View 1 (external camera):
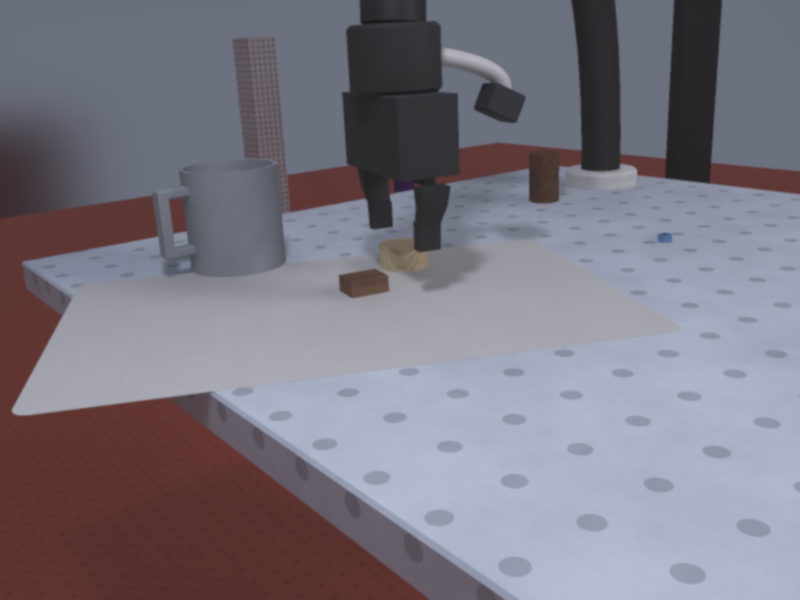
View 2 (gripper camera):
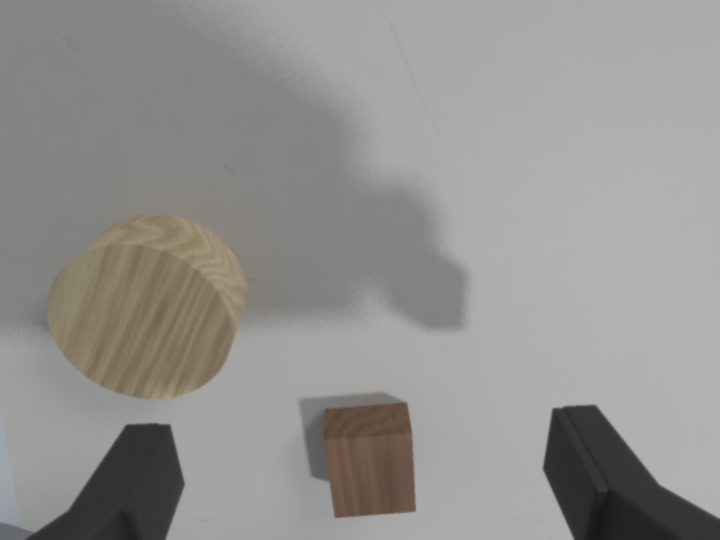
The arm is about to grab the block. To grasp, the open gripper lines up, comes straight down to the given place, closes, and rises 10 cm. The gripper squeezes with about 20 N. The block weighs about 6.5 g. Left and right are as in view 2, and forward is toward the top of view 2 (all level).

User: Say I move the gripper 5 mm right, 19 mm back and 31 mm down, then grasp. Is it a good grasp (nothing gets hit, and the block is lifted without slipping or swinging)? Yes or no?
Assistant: Yes
